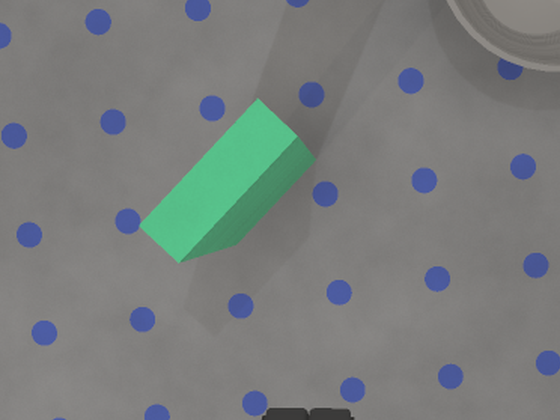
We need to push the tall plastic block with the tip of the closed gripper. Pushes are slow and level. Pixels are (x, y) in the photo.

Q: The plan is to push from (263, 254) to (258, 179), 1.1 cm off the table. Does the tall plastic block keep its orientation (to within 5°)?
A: No.
